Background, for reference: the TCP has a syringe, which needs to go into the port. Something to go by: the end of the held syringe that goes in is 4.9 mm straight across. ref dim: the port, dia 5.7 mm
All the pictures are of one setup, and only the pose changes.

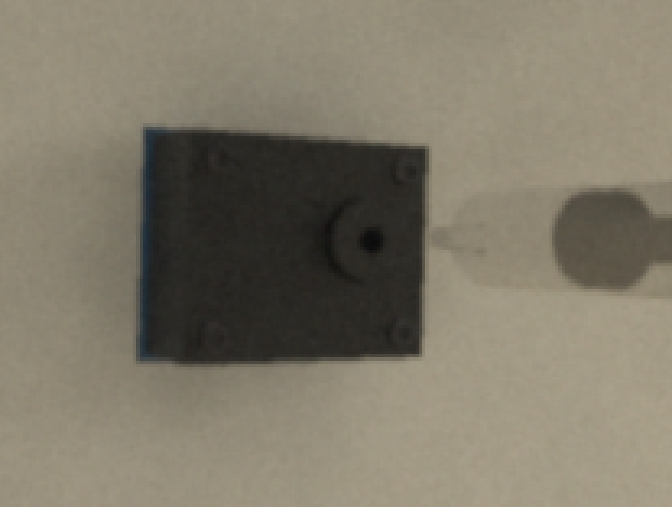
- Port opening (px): (372, 240)
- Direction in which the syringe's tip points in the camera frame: [-0.58, -0.01, 0.82]

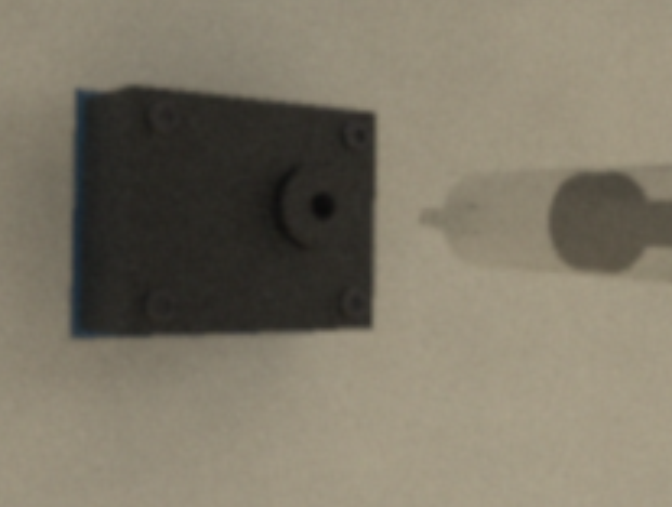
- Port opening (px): (322, 206)
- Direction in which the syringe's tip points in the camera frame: [-0.60, -0.03, 0.80]

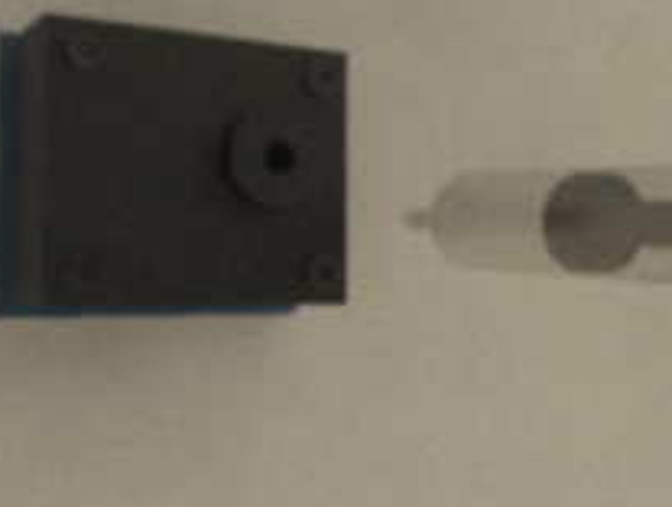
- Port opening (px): (279, 157)
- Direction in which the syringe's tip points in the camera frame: [-0.62, -0.03, 0.78]

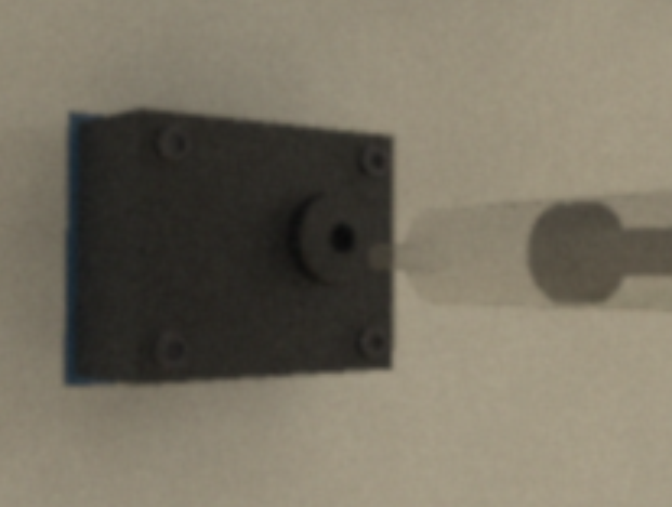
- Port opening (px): (342, 238)
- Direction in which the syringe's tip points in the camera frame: [-0.69, 0.02, 0.72]

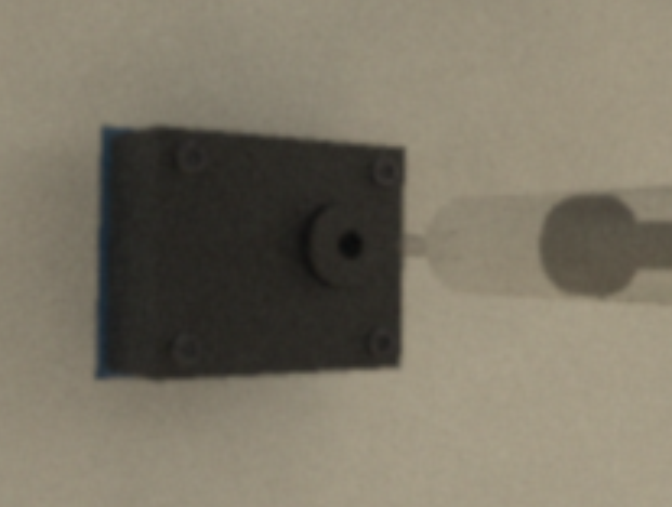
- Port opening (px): (350, 245)
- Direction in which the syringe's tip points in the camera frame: [-0.64, 0.00, 0.77]

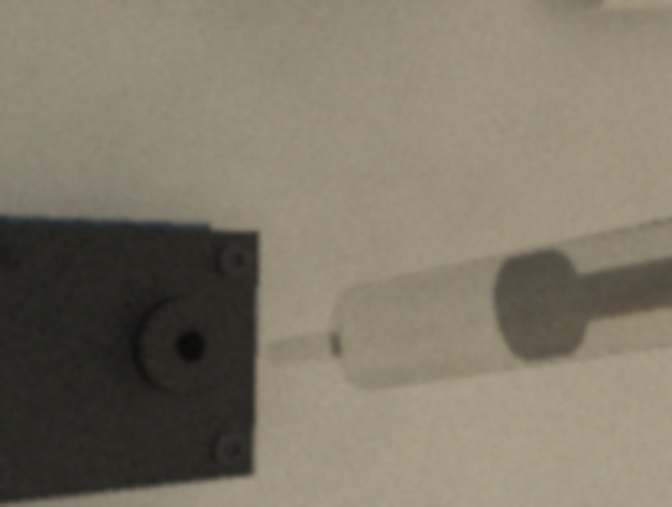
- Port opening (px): (190, 346)
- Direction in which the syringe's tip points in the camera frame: [-0.85, 0.18, 0.49]

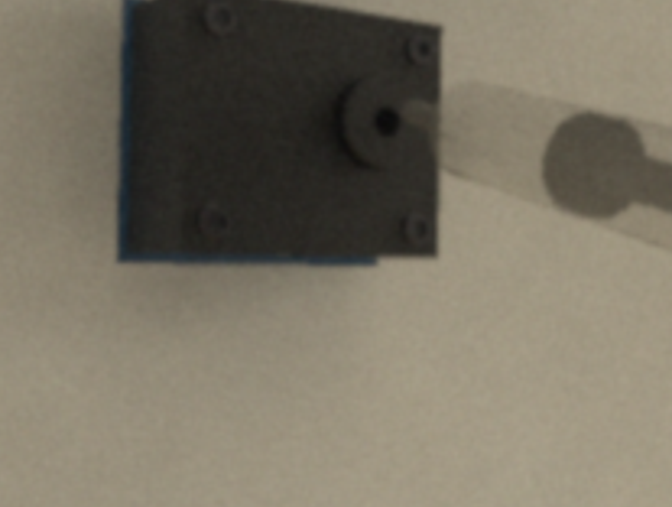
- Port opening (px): (386, 121)
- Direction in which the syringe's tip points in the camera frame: [-0.62, -0.24, 0.74]

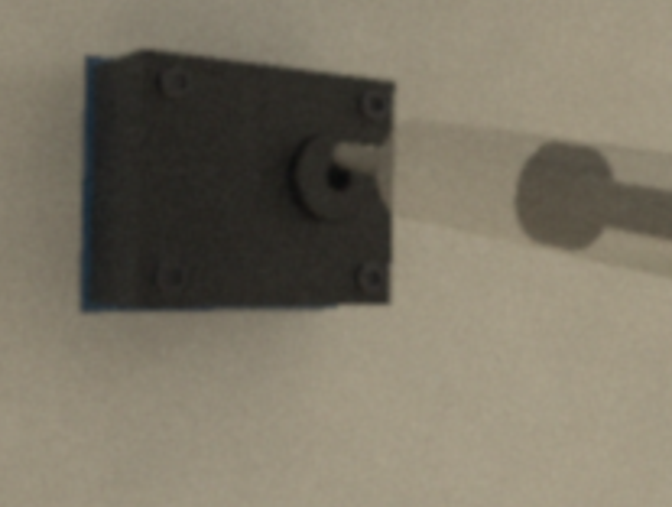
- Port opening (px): (339, 176)
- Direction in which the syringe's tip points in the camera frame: [-0.75, -0.17, 0.64]
